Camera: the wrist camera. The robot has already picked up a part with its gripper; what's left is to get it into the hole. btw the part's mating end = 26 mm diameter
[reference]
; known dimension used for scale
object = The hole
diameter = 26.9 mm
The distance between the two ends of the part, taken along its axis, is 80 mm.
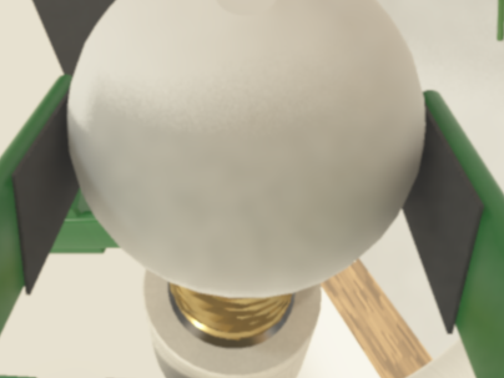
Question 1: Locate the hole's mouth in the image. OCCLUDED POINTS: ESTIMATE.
[230, 285]

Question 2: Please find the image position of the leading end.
[230, 280]

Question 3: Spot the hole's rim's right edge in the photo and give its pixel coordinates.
[295, 291]

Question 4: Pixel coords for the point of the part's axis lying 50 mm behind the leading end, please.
[238, 145]

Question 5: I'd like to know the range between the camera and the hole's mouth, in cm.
14.5 cm

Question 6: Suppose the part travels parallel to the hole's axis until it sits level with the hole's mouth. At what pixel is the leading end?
[230, 285]

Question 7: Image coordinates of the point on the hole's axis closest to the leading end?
[230, 280]

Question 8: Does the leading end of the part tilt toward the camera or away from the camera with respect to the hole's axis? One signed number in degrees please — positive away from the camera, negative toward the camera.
0
